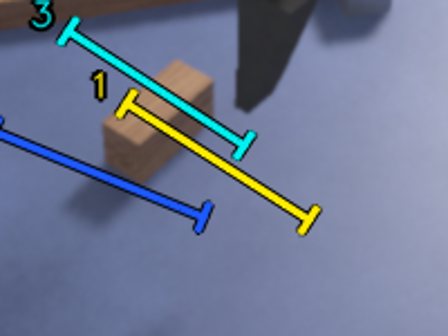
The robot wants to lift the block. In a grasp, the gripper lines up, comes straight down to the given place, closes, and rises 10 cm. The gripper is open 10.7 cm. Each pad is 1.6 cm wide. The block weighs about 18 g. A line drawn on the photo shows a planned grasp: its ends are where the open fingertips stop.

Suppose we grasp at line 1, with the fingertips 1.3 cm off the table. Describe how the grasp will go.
It's held firmly, and lifts cleanly.
